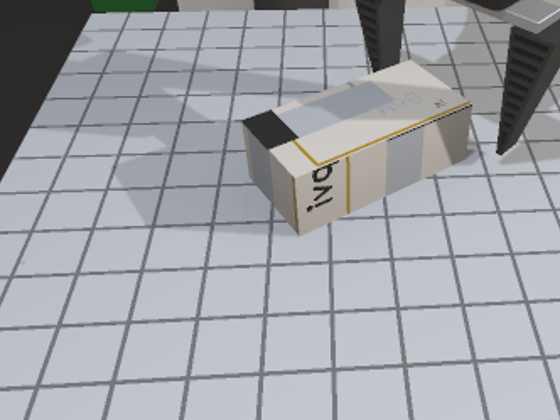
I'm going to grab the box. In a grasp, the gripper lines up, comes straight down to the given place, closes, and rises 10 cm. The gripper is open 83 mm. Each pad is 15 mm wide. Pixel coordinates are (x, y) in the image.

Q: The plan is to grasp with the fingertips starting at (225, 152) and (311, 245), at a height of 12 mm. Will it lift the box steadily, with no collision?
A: Yes
